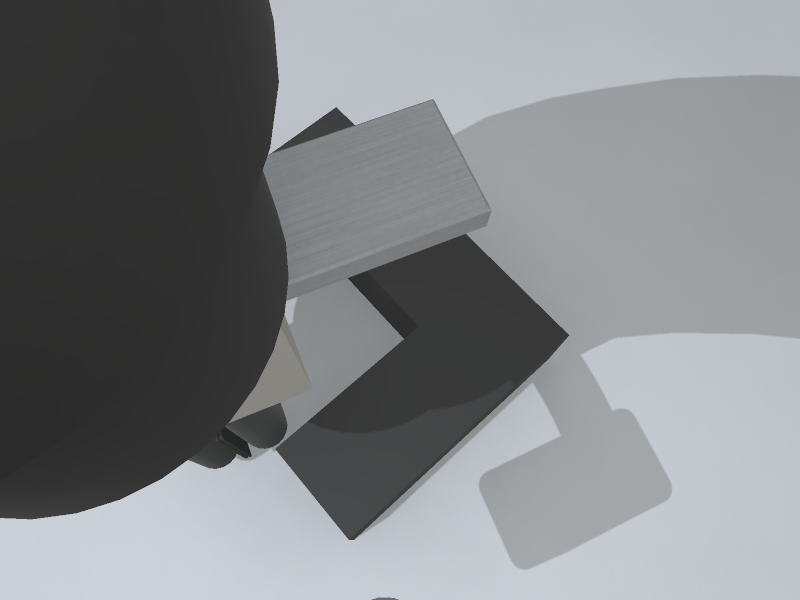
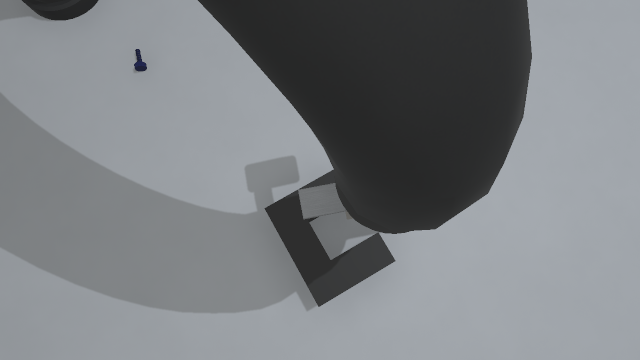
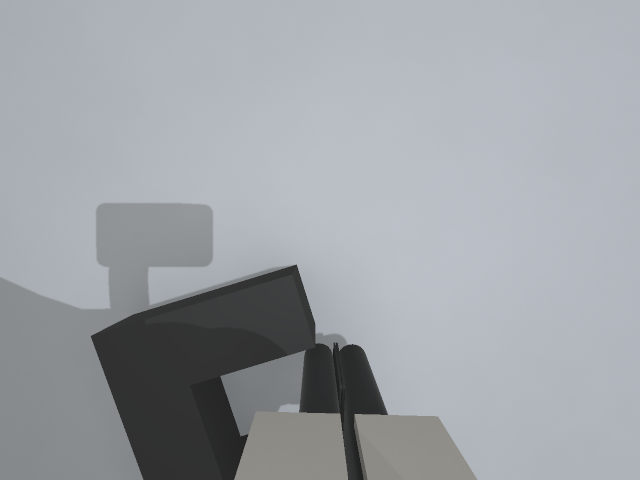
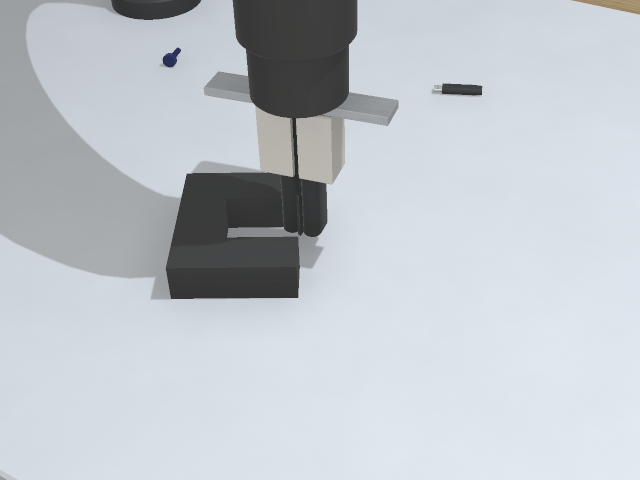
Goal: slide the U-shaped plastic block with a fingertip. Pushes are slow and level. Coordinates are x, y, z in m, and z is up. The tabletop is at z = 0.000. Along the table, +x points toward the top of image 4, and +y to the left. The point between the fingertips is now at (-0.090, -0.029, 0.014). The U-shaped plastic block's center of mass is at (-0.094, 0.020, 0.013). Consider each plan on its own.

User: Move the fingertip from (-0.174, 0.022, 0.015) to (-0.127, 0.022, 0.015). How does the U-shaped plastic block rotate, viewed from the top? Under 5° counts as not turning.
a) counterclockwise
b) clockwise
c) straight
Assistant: c

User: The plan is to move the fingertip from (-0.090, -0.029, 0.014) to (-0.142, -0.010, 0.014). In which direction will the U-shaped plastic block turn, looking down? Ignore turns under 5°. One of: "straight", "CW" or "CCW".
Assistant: CW

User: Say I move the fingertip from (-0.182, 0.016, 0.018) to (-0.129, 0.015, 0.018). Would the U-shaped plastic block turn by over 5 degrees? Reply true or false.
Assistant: false
